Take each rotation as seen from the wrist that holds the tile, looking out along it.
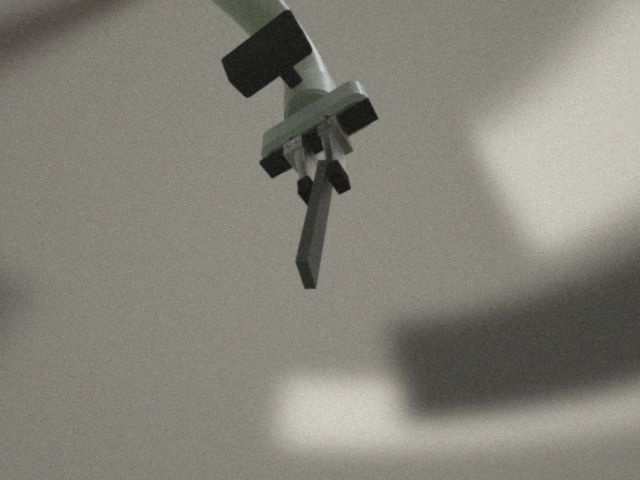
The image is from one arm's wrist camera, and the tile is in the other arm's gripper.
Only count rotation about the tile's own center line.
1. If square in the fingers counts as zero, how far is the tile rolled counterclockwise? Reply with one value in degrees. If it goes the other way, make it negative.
20
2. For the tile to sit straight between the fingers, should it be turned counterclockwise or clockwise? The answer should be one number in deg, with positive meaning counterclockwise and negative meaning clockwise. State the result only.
-20
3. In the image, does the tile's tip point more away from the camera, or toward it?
toward
